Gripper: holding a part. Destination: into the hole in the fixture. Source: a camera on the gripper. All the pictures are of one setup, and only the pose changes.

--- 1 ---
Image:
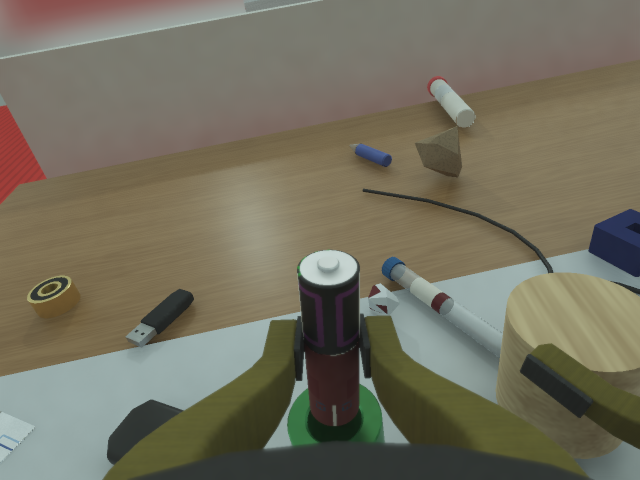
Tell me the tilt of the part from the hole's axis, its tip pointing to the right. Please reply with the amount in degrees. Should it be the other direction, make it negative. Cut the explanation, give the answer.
-6

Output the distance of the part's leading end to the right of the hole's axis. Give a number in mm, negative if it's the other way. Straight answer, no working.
0.9
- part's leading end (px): [334, 404]
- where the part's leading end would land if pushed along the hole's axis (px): [337, 417]
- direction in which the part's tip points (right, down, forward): [0.05, 0.83, 0.55]

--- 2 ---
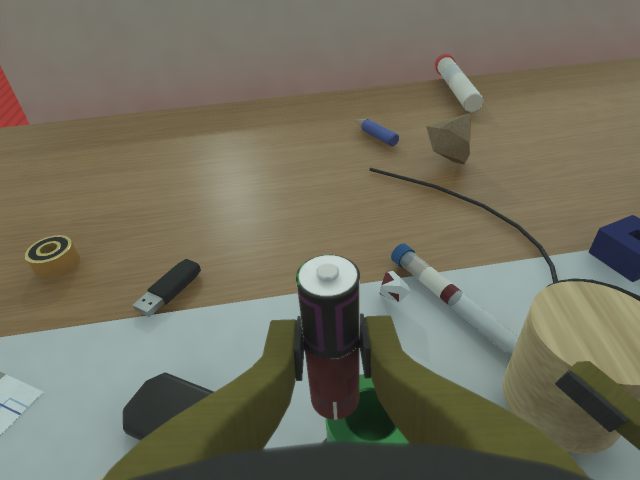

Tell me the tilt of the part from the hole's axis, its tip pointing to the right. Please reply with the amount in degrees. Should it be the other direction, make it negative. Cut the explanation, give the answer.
1

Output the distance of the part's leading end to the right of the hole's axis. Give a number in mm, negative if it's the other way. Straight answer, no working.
-10.9
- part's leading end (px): [335, 397]
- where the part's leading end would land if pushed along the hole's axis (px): [335, 415]
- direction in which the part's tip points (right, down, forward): [0.05, 0.77, 0.63]

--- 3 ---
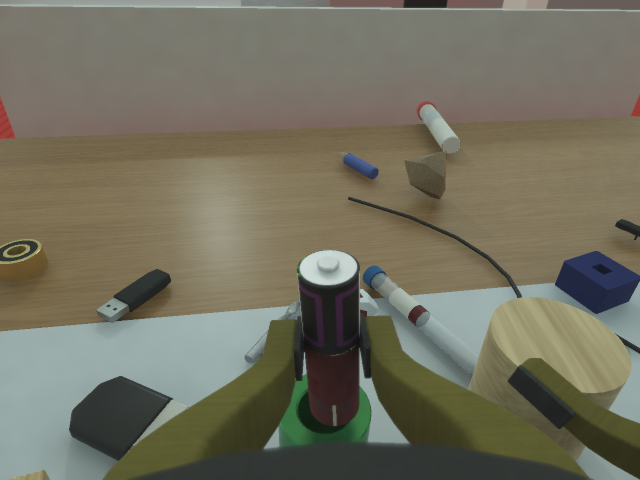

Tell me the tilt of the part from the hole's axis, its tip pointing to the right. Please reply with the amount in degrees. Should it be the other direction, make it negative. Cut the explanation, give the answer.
4

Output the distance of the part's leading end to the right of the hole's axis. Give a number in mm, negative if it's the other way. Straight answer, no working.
2.8
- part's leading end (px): [334, 404]
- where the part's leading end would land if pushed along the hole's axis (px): [333, 417]
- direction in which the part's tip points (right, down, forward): [0.05, 0.83, 0.55]

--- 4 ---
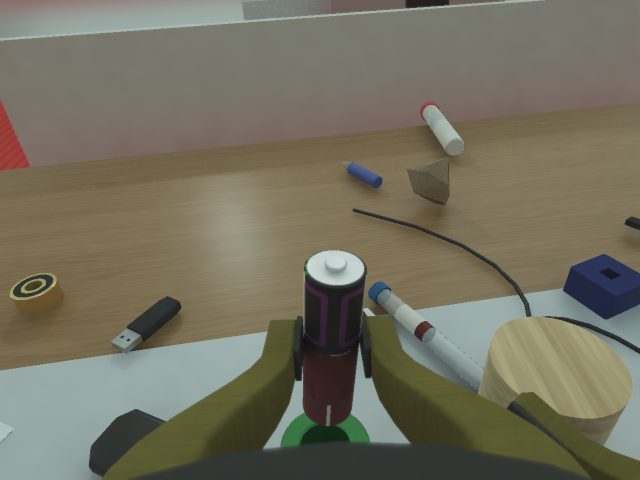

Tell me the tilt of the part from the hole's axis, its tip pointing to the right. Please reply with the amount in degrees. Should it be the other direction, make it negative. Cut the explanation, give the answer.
-4

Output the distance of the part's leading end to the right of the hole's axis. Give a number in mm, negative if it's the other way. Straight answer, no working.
1.5
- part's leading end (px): [327, 404]
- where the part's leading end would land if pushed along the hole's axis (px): [329, 443]
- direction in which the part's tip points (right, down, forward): [-0.03, 0.83, 0.56]

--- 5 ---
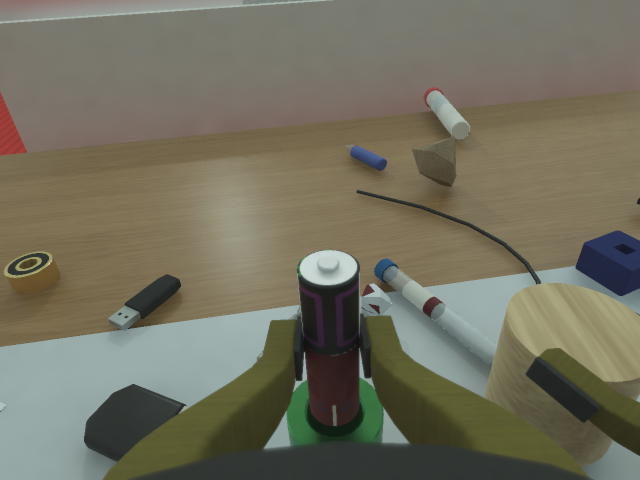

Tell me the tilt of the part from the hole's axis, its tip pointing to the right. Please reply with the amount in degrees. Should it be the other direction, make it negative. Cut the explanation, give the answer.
0

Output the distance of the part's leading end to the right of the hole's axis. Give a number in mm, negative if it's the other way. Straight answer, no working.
0.0
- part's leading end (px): [334, 404]
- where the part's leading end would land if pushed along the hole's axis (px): [334, 409]
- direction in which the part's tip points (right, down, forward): [0.05, 0.83, 0.55]
